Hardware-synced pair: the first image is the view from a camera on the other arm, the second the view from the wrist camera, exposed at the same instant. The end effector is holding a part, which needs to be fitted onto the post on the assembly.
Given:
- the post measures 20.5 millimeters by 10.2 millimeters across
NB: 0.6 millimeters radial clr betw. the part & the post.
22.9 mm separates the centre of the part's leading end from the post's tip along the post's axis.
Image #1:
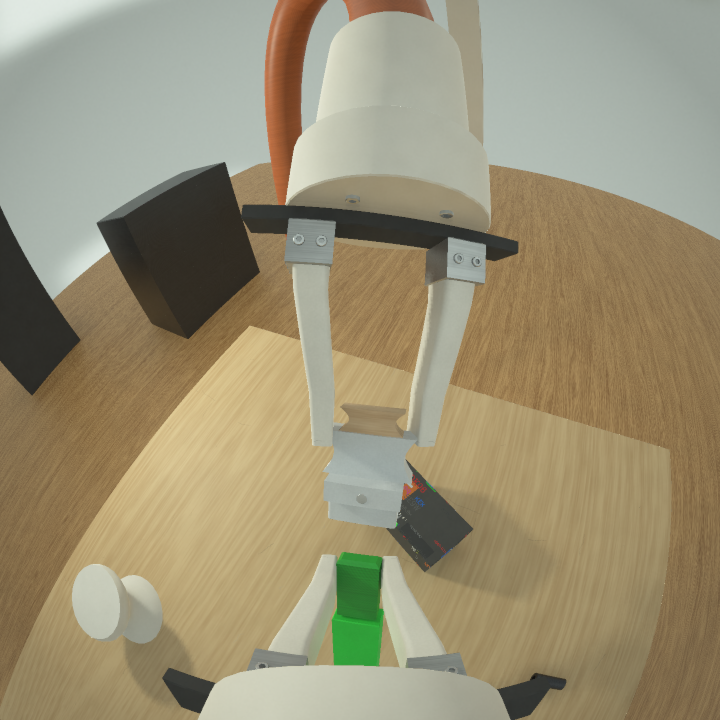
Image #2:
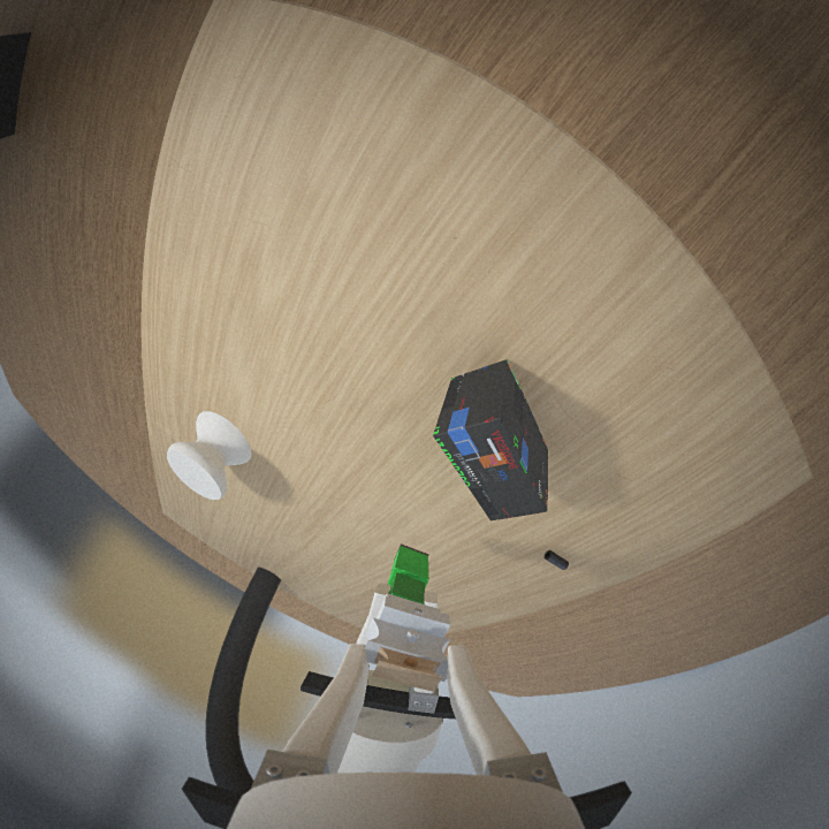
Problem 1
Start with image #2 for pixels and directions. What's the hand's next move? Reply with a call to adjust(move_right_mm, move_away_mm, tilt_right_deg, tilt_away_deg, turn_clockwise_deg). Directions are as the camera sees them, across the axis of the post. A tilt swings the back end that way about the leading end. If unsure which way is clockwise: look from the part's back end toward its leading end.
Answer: adjust(-2.1, 4.6, -3, -5, 2)
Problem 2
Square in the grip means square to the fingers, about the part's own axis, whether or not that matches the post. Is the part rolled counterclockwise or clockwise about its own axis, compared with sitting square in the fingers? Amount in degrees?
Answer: clockwise, 19 degrees
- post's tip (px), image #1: (359, 557)
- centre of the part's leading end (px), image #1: (364, 513)
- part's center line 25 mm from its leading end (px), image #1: (369, 465)
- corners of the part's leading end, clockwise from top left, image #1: (338, 498), (399, 506), (395, 529), (327, 518)
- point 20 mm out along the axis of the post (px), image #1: (360, 523)
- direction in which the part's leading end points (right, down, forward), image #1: [-0.07, 0.99, 0.09]
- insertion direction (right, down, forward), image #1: [-0.02, 1.00, 0.01]
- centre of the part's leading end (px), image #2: (407, 616)
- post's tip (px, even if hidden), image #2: (405, 606)
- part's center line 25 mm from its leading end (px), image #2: (407, 642)
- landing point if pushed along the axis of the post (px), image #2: (409, 599)
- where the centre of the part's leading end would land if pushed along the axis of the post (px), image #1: (363, 552)
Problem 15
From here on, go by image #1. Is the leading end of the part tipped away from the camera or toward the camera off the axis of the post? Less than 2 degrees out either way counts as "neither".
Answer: away
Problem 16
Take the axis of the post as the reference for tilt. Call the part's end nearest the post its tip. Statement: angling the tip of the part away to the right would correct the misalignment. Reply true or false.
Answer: true
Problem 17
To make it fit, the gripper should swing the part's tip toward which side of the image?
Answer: Right
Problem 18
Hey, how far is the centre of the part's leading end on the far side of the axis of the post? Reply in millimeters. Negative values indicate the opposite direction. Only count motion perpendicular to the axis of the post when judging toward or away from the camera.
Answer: 5
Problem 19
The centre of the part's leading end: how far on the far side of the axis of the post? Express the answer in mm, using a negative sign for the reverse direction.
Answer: 5
